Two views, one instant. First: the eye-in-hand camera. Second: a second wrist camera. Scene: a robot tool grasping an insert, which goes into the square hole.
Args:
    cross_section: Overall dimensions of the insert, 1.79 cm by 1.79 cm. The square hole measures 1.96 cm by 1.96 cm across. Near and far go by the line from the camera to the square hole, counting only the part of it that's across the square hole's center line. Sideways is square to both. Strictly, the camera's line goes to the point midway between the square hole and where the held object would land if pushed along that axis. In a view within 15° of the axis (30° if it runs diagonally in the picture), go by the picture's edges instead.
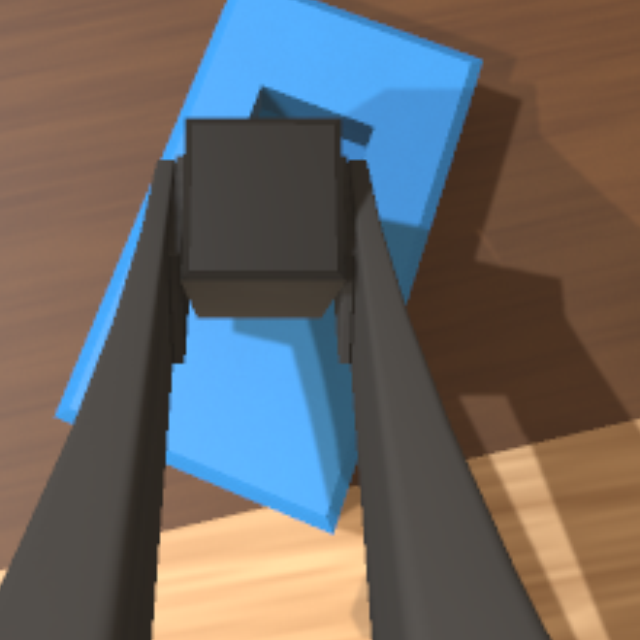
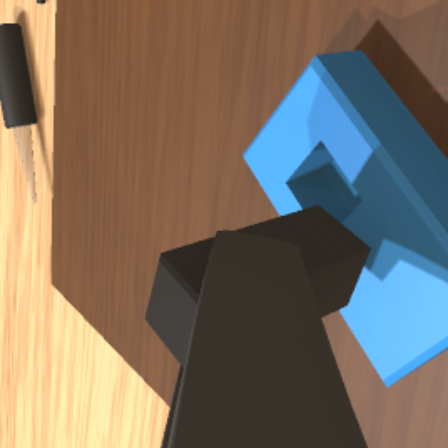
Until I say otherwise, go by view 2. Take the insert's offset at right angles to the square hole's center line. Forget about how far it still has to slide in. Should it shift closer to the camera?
No
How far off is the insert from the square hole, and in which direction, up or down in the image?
15.9 mm down
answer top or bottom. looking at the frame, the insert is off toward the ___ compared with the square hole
bottom
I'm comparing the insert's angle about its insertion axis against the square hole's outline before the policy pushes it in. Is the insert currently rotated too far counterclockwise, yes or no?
Yes.
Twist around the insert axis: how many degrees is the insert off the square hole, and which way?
21°, counterclockwise
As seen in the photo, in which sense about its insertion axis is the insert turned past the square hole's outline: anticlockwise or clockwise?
anticlockwise
